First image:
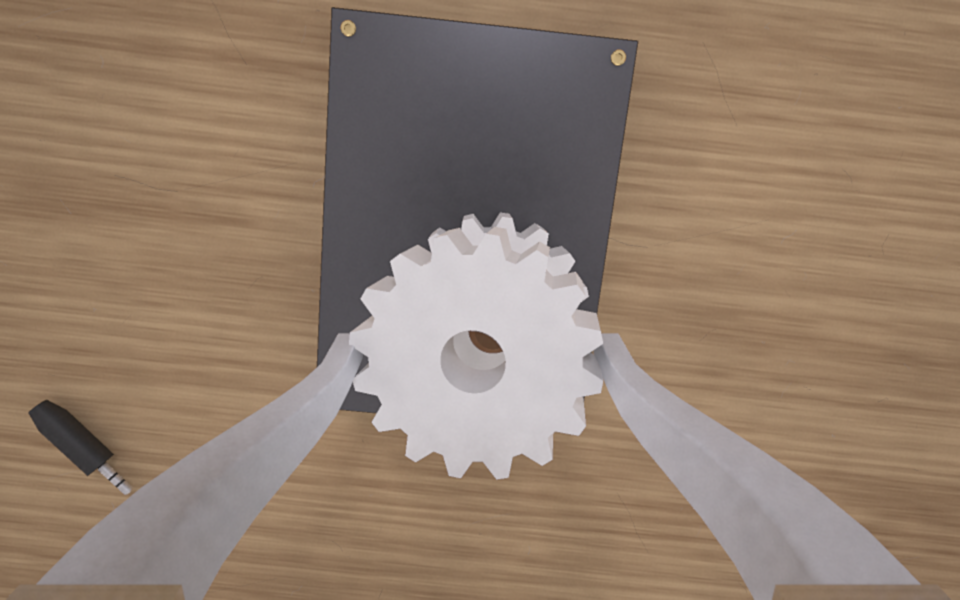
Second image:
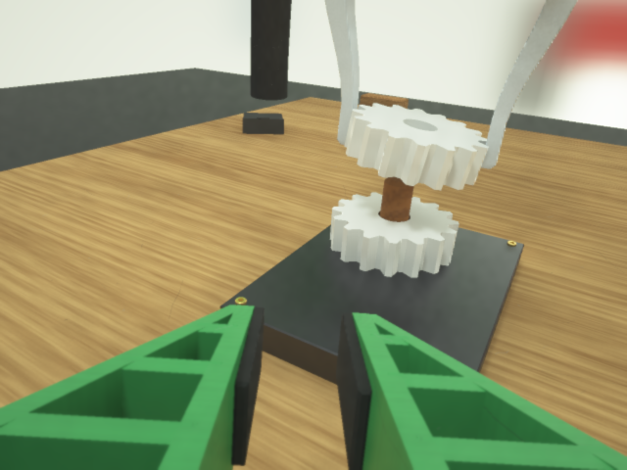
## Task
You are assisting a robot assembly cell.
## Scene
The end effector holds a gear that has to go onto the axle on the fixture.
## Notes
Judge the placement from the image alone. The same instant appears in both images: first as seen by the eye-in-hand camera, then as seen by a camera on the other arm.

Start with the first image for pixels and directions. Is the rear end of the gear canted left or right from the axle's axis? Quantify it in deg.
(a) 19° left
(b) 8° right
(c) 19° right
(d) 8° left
d

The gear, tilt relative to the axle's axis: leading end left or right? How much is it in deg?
8° right

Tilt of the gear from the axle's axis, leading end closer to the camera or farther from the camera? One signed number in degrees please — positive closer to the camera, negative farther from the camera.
-1
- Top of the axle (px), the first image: (493,331)
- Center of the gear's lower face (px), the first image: (482,341)
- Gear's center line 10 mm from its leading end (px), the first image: (476,353)
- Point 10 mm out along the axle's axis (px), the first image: (494,343)
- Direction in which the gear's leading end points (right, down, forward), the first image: [0.14, -0.21, 0.97]
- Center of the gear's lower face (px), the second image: (409,160)
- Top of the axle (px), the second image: (399,178)
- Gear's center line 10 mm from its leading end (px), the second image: (415,138)
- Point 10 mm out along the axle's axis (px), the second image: (403,156)
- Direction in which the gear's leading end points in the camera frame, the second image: [-0.17, 0.85, 0.50]
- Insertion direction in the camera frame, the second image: [-0.05, 0.89, 0.45]
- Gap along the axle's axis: 9 mm
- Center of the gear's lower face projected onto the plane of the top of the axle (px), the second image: (406,179)
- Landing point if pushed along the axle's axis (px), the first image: (482,332)

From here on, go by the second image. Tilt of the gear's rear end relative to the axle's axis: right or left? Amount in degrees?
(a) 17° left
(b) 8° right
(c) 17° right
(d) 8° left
b

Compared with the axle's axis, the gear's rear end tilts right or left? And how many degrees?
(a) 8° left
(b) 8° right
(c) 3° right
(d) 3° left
b

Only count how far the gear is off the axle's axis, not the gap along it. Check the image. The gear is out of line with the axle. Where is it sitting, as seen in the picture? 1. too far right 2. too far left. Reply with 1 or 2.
1

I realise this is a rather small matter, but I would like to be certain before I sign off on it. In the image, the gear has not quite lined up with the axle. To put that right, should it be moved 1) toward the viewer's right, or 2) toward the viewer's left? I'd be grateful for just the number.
2
